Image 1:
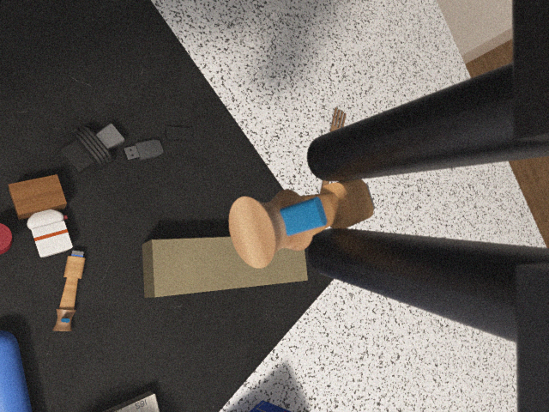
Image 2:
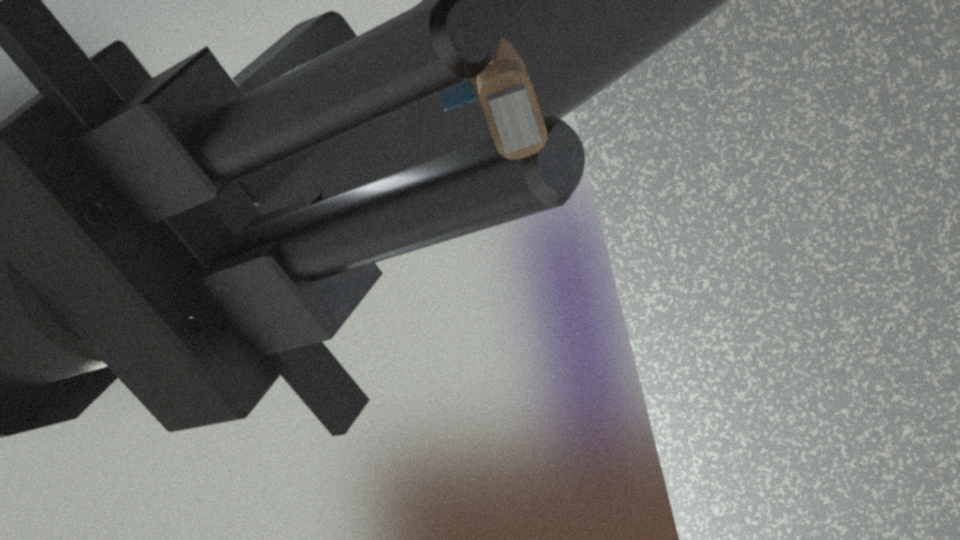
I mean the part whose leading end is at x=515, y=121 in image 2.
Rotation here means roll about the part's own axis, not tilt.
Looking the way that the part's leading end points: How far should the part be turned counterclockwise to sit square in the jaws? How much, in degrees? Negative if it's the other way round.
-15
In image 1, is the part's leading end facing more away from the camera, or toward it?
Away
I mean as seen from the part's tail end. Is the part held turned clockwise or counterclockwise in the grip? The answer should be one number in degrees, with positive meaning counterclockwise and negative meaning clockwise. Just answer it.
15
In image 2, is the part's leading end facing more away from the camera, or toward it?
Toward
